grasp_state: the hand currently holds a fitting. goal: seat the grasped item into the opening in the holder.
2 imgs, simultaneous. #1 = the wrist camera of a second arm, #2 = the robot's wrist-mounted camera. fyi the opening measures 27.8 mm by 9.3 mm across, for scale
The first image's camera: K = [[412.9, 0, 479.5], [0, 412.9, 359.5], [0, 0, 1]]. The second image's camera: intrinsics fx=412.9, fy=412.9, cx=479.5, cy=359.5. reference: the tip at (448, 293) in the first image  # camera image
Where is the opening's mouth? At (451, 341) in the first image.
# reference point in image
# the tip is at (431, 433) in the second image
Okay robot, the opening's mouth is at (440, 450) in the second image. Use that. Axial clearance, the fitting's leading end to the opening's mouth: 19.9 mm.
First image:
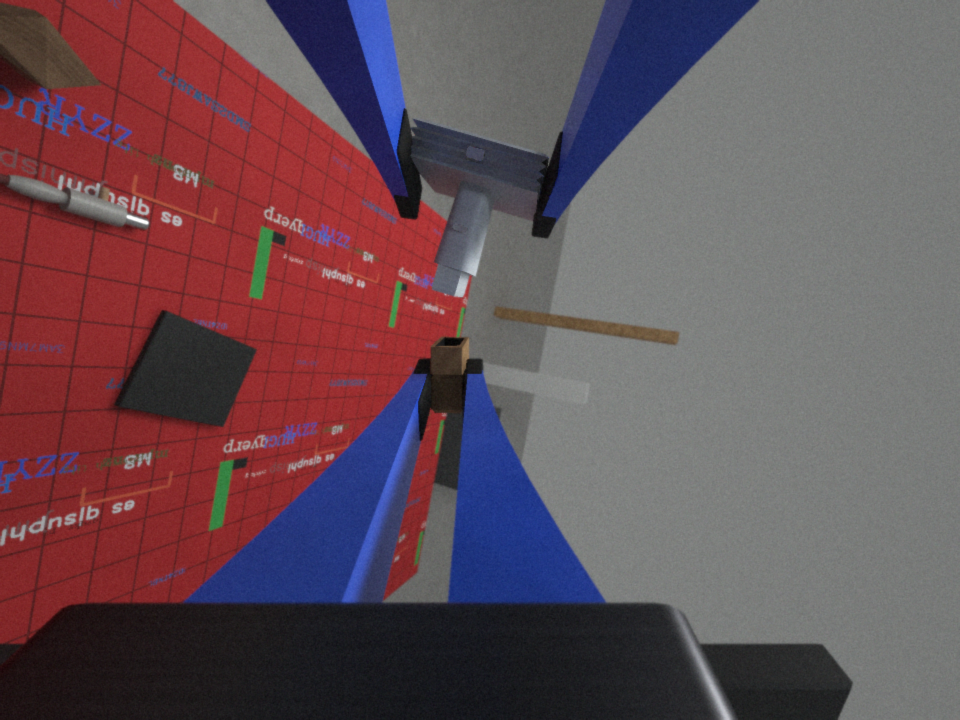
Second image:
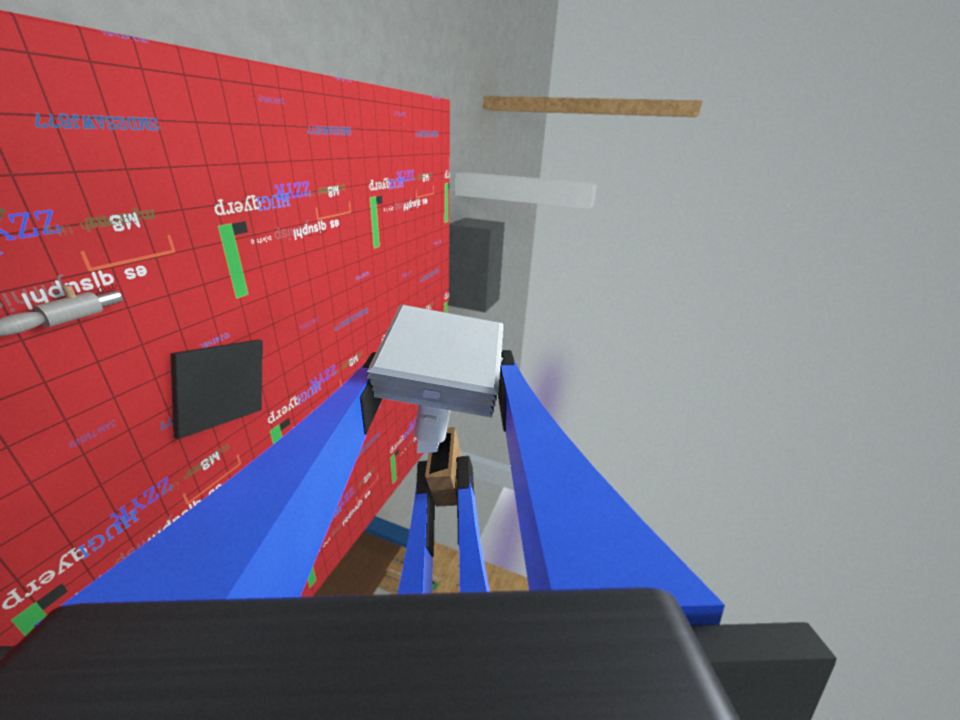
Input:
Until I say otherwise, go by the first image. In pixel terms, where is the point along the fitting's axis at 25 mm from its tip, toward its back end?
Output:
(467, 231)

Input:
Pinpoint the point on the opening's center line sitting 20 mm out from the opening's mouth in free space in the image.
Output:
(450, 293)

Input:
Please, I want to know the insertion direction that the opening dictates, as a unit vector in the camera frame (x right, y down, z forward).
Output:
[-0.01, 0.98, 0.18]

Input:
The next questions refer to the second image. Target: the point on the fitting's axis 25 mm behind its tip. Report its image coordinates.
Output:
(436, 393)

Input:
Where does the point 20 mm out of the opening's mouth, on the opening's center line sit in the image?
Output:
(433, 423)

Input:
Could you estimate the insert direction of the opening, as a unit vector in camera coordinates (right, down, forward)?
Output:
[0.13, 0.78, 0.61]

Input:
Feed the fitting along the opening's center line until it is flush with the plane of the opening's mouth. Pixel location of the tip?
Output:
(439, 460)

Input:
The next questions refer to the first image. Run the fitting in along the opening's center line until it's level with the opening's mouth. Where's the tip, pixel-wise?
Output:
(449, 343)

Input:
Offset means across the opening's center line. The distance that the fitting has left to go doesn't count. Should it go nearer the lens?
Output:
No

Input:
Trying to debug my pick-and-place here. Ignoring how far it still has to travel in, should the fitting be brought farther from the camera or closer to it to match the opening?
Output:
Farther

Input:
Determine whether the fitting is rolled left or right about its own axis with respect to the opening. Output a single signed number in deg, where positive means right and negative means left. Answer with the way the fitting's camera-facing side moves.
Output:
-4
